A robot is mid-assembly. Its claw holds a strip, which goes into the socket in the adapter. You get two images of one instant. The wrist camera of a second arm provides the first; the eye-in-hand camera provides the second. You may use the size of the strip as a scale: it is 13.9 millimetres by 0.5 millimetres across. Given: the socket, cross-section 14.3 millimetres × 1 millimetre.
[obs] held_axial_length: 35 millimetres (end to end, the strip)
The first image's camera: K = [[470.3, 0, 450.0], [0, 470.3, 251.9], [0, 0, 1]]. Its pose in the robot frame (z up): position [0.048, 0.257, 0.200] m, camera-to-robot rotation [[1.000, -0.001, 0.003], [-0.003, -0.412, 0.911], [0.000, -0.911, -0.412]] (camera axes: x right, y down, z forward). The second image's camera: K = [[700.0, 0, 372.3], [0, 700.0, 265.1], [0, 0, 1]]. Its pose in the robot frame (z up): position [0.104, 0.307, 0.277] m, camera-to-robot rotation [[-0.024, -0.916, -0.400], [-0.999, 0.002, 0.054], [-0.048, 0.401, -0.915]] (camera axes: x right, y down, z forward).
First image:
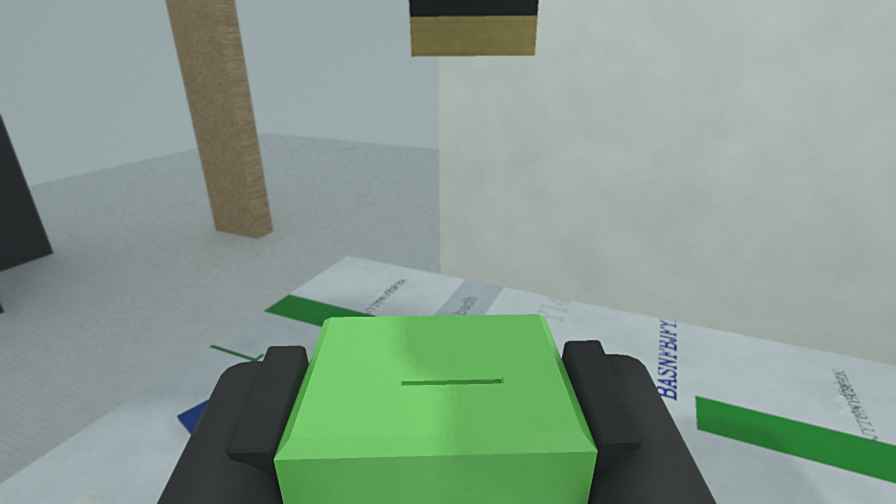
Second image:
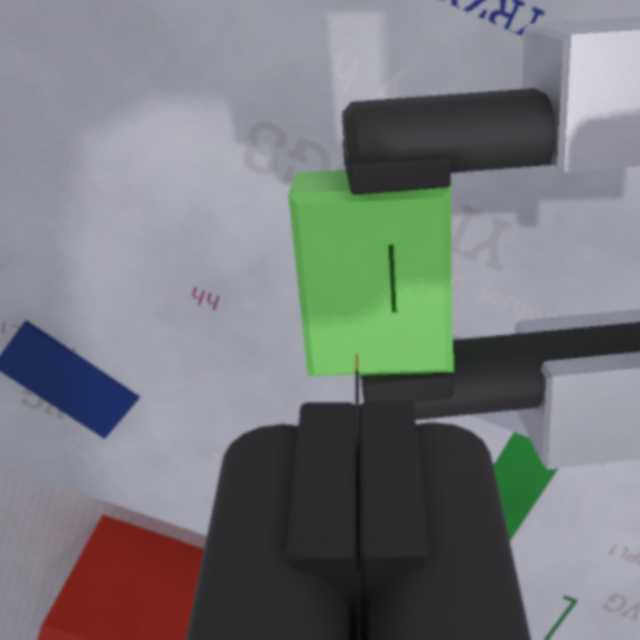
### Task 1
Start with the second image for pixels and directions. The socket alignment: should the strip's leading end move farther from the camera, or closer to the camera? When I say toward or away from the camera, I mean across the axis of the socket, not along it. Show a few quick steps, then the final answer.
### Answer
The second image: tip at (357, 397), socket at (392, 280)
The first image: tip at (472, 56), socket at (451, 380)
Let g be the gap along the axis, d the offset away from the second image's camera, and s the offset to the right in the second image
s ≈ -4.9 mm
In the second image it looks 15.8 mm out along the axis: 0.42 g + 0.91 d + 0.04 s = 15.8
In the first image it looks 35.3 mm out along the axis: 0.75 g + 0.03 d - 0.66 s = 35.3
Solving: g = 42.8 mm, d = -2.2 mm
Answer: Farther

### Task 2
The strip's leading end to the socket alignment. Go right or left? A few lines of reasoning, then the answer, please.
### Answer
Tip at (357, 397), socket at (392, 280)
Gap along the axis ≈ 42.6 mm
Pushed straight in, it lands at (367, 269)
Its miss has a component of 25.6 px left
Scale that way ≈ 5.26 px/mm
Offset = 25.6 / 5.26 = 4.9 mm
Answer: Right

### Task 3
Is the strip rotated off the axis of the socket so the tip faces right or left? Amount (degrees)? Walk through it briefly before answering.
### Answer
Tip at (357, 397)
30 mm back along its center line: (358, 582)
If it were straight, that would be at (343, 579)
The difference has a component of 15.4 px right
At about 10.56 px/mm, that's 15.4 / 10.56 = 1.5 mm
Its back end leans asin(1.5 / 30) = 3° that way, so its tip points left
Answer: 3° left

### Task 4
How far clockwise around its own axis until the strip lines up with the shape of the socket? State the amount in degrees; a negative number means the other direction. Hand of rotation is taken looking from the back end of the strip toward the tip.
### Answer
-3
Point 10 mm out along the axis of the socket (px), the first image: (451, 322)
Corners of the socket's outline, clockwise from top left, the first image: (401, 379), (501, 377), (502, 382), (401, 384)
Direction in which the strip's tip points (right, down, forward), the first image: [0.01, 0.88, 0.48]
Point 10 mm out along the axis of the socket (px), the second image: (392, 303)
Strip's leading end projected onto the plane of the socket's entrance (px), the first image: (466, 359)

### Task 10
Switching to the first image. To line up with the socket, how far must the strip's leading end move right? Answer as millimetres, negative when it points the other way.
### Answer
-2.1
